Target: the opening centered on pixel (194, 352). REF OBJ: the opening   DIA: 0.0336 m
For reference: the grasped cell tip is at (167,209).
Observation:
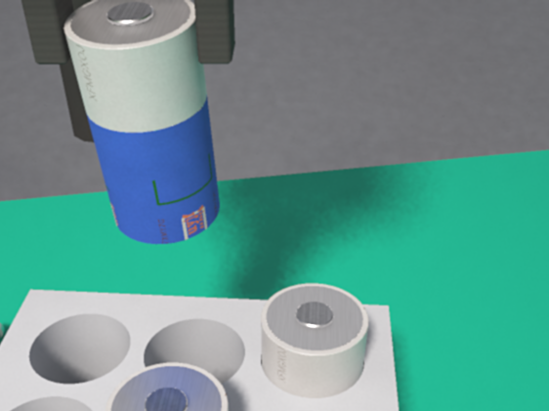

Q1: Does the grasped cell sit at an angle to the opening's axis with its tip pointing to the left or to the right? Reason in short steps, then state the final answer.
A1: Tip at (167,209)
50 mm back along its center line: (138,58)
If it were straight, that would be at (148,49)
The difference has a component of 10.2 px to the left
At about 3.85 px/mm, that's 10.2 / 3.85 = 2.6 mm
Its back end leans asin(2.6 / 50) = 3° that way, so its tip points to the right
=> right

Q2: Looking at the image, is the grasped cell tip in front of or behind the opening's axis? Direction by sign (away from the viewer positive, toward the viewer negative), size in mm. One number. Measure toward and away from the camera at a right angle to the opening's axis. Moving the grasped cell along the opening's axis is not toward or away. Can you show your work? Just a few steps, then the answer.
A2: Tip at (167,209), opening at (194,352)
Gap along the axis ≈ 42.8 mm
Pushed straight in, it lands at (179,312)
Its miss has a component of 41.9 px away from the viewer
Scale that way ≈ 1.99 px/mm
Offset = 41.9 / 1.99 = 21.1 mm
=> +21.1

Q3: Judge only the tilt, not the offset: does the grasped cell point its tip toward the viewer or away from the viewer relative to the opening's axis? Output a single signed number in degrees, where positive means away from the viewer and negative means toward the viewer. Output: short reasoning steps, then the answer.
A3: Tip at (167,209)
50 mm back along its center line: (138,58)
If it were straight, that would be at (148,49)
The difference has a component of 6.8 px toward the viewer
At about 1.38 px/mm, that's 6.8 / 1.38 = 4.9 mm
Its back end leans asin(4.9 / 50) = 6° that way, so its tip points away from the viewer
=> +6

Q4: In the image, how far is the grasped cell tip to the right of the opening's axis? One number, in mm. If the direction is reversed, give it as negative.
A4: -3.4
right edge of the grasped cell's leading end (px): (219,202)
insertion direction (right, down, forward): [0.02, 0.77, 0.64]
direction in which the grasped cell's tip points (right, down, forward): [0.06, 0.69, 0.72]
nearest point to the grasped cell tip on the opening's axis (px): (183,247)
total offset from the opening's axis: 21.3 mm
